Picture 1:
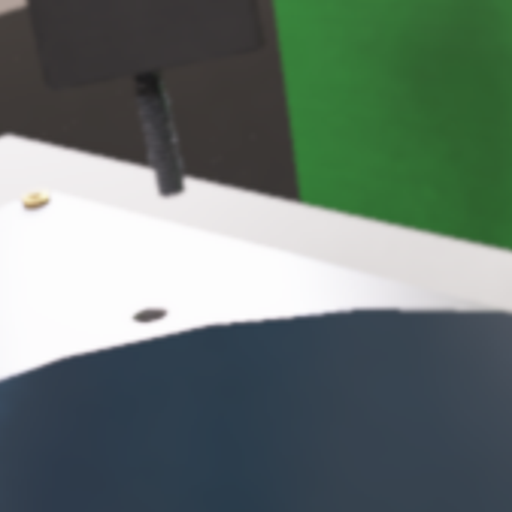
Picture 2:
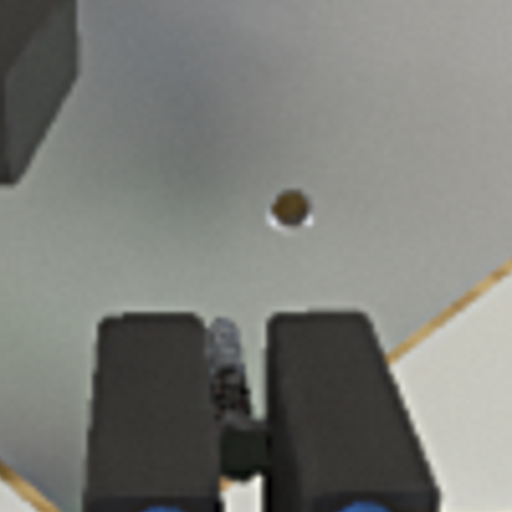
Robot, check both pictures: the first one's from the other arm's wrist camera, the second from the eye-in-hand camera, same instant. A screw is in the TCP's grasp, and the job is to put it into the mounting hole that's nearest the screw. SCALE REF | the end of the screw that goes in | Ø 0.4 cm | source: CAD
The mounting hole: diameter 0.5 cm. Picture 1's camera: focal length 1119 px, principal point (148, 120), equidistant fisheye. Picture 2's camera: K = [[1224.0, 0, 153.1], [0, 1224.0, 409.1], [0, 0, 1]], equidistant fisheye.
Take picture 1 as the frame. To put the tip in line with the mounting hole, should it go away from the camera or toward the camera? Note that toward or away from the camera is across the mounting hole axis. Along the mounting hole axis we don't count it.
Away
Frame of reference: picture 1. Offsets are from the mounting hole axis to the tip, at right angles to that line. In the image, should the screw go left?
Yes
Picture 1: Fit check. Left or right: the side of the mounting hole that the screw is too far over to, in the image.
Right
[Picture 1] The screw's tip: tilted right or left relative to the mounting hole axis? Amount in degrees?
2° right
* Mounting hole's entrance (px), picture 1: (150, 314)
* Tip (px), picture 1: (172, 192)
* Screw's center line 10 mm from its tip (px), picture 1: (156, 120)
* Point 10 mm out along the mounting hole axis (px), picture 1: (138, 253)
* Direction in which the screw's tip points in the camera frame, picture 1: [0.20, 0.93, 0.30]
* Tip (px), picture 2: (222, 332)
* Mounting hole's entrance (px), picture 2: (291, 211)
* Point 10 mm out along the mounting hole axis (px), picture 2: (301, 239)
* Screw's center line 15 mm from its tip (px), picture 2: (230, 390)
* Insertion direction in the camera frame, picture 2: [-0.03, -0.49, 0.87]
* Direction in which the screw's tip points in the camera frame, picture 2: [-0.01, -0.46, 0.89]
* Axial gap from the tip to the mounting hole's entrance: 22.3 mm
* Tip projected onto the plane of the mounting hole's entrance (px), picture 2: (209, 258)
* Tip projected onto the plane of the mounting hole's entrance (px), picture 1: (197, 342)
